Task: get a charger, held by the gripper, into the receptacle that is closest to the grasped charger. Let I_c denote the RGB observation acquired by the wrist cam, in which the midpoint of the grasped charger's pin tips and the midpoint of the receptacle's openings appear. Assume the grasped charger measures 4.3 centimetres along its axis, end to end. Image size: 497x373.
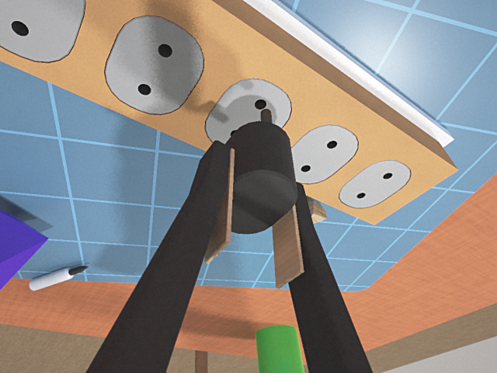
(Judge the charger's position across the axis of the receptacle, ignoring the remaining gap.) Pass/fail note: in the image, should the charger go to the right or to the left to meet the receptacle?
To the left
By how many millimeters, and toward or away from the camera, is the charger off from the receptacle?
2.8 mm toward the camera.
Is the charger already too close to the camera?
Yes
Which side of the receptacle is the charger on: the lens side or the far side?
the lens side
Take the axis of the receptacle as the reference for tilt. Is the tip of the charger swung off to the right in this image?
Yes.
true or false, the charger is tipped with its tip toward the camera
false
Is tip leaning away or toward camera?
away
